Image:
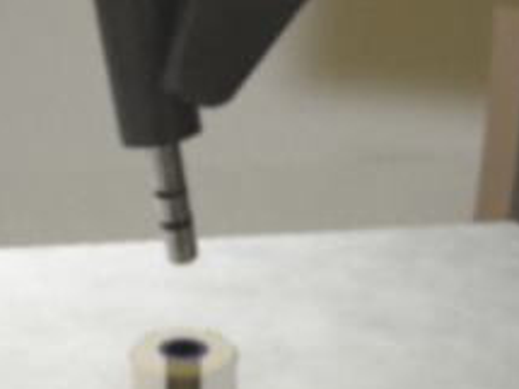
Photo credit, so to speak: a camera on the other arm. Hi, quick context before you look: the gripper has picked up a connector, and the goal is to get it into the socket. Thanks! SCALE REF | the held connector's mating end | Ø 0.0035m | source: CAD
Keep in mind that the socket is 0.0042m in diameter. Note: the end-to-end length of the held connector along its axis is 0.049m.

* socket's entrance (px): (183, 348)
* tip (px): (183, 260)
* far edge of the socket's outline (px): (183, 340)
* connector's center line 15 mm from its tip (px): (159, 126)
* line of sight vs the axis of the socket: 62.7°
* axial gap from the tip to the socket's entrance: 11 mm
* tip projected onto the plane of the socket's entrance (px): (183, 348)
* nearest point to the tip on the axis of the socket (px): (183, 260)
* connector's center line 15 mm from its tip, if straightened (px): (183, 122)
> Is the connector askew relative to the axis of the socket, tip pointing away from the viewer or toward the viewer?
away
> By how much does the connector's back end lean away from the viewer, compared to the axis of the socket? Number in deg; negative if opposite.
-3.9
